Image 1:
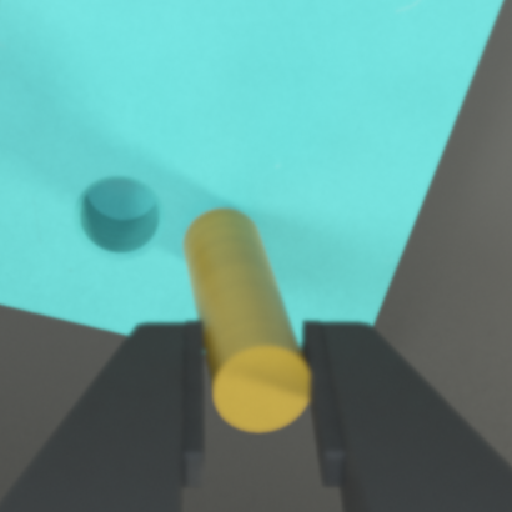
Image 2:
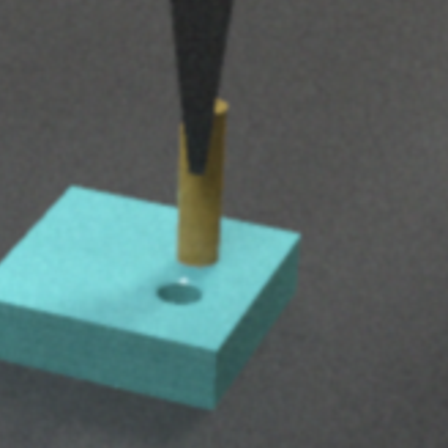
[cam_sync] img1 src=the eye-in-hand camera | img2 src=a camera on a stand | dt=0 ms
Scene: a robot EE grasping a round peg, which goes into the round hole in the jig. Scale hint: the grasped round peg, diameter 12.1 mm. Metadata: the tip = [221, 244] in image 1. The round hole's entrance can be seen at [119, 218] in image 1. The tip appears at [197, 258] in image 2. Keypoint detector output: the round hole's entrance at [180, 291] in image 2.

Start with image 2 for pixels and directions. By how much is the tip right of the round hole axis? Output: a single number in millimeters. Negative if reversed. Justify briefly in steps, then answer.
Tip at [197, 258], round hole at [180, 291]
Gap along the axis ≈ 1.9 mm
Pushed straight in, it lands at [197, 264]
Its miss has a component of 16.2 px right
Scale that way ≈ 3.71 px/mm
Offset = 16.2 / 3.71 = 4.4 mm
=> 4.4
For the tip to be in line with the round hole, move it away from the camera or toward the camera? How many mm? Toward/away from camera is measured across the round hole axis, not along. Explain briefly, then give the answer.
Image 2: tip at [197, 258], round hole at [180, 291]
Image 1: tip at [221, 244], round hole at [119, 218]
Let g be the gap along the axis, d the offset away from image 2's camera, and s the offset to the right in image 2
s ≈ 4.4 mm
In image 2 it looks 9.3 mm out along the axis: 0.87 g + 0.49 d = 9.3
In image 1 it looks 16.1 mm across the axis (right is positive): 0.98 d + 0.18 s = 16.1
Solving: g = 1.9 mm, d = 15.6 mm
=> toward, 15.6 mm
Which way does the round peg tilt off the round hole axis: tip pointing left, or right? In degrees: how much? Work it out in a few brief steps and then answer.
Tip at [197, 258]
20 mm back along its center line: [200, 190]
If it were straight, that would be at [200, 192]
The difference has a component of 0.1 px left
At about 3.73 px/mm, that's 0.1 / 3.73 = 0.0 mm
Its rear end leans asin(0.0 / 20) = 0° that way
=> 0 degrees
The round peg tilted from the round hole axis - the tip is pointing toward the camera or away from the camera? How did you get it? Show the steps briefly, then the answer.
Tip at [197, 258]
20 mm back along its center line: [200, 190]
If it were straight, that would be at [200, 192]
The difference has a component of 2.6 px away from the camera
At about 1.71 px/mm, that's 2.6 / 1.71 = 1.5 mm
Its rear end leans asin(1.5 / 20) = 4° that way, so its tip points toward the camera
=> toward
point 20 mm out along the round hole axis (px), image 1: [113, 274]
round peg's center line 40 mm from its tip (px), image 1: [257, 372]
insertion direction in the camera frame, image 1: [-0.04, -0.46, 0.89]
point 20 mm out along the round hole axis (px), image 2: [182, 225]
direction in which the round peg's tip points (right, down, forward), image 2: [-0.01, 0.92, 0.39]
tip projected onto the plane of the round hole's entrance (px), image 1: [221, 239]
